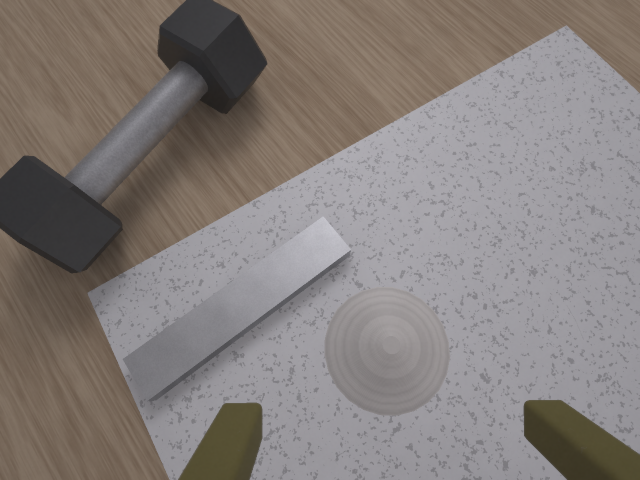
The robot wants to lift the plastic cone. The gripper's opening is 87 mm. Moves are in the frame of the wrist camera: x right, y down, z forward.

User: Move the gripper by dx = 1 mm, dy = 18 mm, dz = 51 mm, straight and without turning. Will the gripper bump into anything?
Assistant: No
